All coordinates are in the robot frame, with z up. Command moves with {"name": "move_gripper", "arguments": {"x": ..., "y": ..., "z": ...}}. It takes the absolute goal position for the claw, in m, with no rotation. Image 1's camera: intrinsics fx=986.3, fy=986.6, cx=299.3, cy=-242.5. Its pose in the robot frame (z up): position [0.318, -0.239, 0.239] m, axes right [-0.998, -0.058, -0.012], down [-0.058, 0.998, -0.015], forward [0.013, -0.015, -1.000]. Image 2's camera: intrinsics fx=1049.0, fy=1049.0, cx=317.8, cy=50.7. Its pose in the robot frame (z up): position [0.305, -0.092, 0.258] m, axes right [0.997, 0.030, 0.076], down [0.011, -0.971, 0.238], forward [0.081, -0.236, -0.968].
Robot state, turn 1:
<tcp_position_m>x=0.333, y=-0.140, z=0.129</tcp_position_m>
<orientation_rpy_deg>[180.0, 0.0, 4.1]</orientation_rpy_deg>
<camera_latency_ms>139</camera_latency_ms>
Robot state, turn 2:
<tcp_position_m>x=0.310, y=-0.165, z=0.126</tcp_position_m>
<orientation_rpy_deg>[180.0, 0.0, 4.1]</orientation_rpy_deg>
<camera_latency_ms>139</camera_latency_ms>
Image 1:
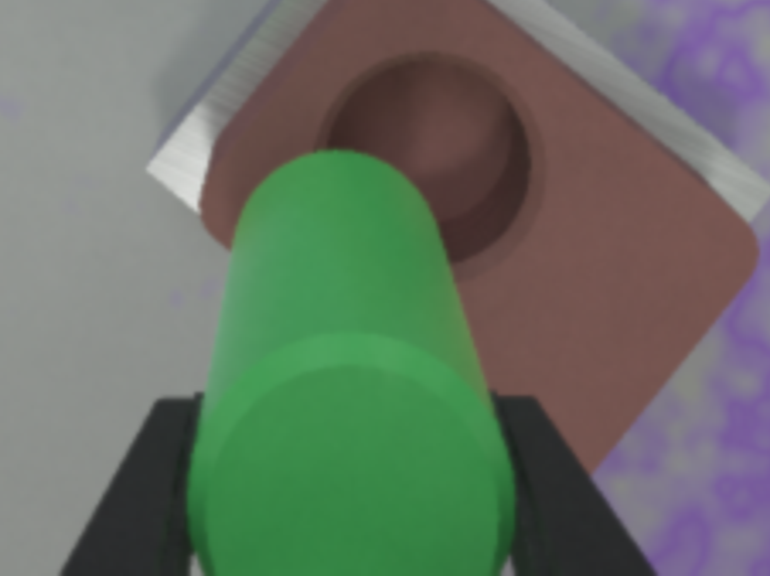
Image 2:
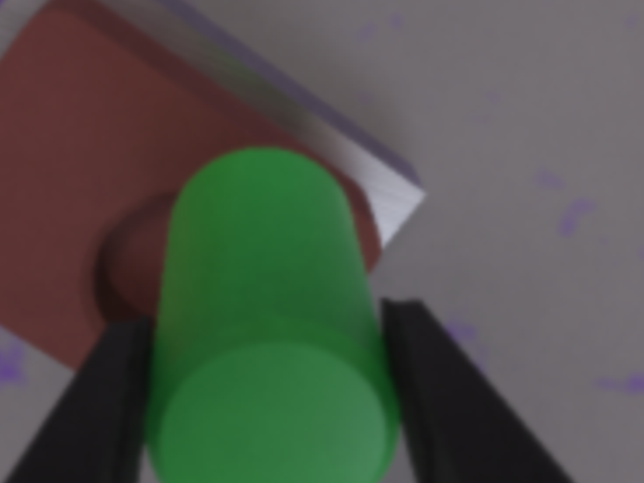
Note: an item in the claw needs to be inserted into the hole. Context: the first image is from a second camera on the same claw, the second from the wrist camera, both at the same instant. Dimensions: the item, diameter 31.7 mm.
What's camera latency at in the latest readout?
139 ms
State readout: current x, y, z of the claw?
x=0.310, y=-0.165, z=0.126
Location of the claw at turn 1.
x=0.333, y=-0.140, z=0.129
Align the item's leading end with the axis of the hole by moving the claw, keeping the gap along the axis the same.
{"name": "move_gripper", "arguments": {"x": 0.296, "y": -0.178, "z": 0.126}}
